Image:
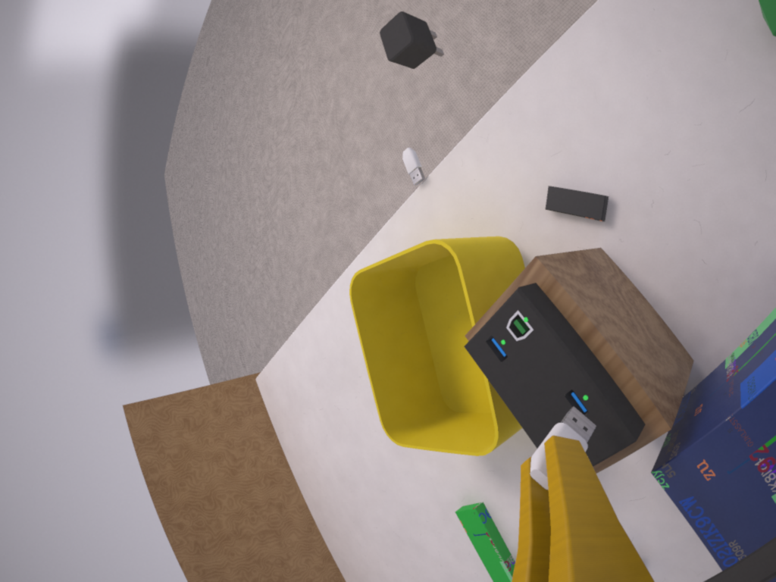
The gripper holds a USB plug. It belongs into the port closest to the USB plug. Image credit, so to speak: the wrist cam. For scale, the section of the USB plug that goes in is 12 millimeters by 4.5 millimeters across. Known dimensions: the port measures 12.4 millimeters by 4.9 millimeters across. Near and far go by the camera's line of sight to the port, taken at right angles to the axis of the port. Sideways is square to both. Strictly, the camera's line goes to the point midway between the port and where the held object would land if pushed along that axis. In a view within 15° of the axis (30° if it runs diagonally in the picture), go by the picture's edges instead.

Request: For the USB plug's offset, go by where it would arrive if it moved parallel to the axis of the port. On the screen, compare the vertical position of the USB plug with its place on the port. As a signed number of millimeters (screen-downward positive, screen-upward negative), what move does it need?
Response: -6 mm
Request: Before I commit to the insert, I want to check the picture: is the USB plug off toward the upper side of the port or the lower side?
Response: It's off toward the lower side in the picture.
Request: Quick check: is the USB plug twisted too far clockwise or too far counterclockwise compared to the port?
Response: counterclockwise
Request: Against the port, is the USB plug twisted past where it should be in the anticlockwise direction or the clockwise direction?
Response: anticlockwise
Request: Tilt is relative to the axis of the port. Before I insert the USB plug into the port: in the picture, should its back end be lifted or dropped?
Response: Lifted
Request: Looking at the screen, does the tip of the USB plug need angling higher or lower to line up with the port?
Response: Lower
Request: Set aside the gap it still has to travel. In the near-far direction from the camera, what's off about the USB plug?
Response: It's too near the camera.
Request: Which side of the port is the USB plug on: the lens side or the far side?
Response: the lens side
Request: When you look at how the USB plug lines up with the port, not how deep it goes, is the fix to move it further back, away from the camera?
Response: Yes
